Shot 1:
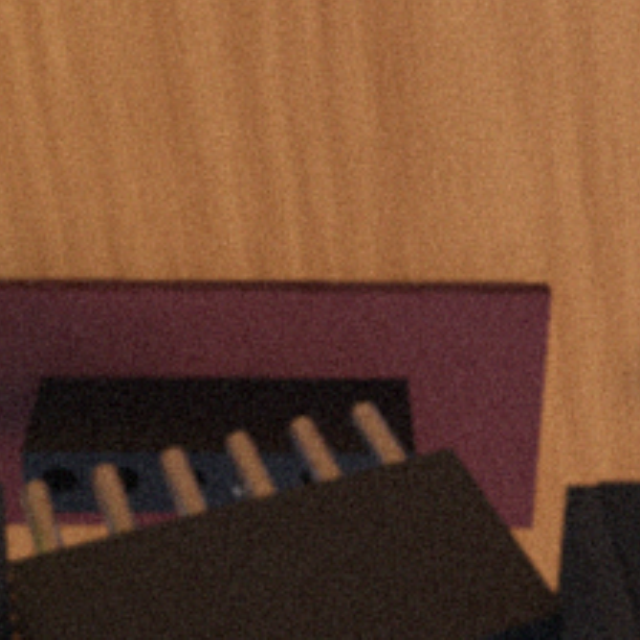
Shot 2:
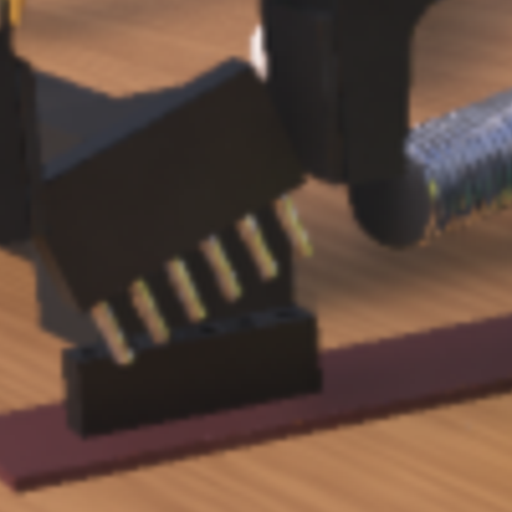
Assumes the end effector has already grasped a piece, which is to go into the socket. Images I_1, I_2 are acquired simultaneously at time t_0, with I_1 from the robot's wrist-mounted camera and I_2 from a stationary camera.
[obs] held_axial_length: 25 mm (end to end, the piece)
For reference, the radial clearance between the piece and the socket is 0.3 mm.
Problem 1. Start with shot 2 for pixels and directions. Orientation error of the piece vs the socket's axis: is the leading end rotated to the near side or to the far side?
far side
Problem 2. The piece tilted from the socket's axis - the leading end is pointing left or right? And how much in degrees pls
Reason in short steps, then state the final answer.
Leading end at [215, 305]
20 mm back along its center line: [148, 160]
If it were straight, that would be at [203, 141]
The difference has a component of 56.6 px left
At about 8.62 px/mm, that's 56.6 / 8.62 = 6.6 mm
Its back end leans asin(6.6 / 20) = 19° that way, so its leading end points right
=> right, 19 degrees
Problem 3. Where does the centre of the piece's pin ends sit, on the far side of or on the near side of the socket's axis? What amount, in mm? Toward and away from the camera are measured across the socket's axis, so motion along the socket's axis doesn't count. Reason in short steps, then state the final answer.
Shot 2: leading end at [215, 305], socket at [190, 332]
Shot 1: leading end at [205, 452], socket at [219, 483]
Let g be the gap along the axis, d the offset away from shot 2's camera, and s the offset to the right in shot 2
s ≈ 3.3 mm
In shot 2 it looks 2.9 mm out along the axis: 0.96 g + 0.29 d = 2.9
In shot 1 it looks -2.1 mm out along the axis: 0.65 g + 0.73 d - 0.23 s = -2.1
Solving: g = 4.9 mm, d = -6.2 mm
=> near side, 6.2 mm
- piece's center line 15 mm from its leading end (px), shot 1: [272, 600]
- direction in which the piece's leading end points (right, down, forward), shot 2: [0.38, 0.84, 0.38]
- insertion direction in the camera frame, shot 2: [0.07, 0.96, 0.27]
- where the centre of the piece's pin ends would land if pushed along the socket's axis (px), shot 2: [218, 345]
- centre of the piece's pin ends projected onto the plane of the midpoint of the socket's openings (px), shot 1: [209, 409]
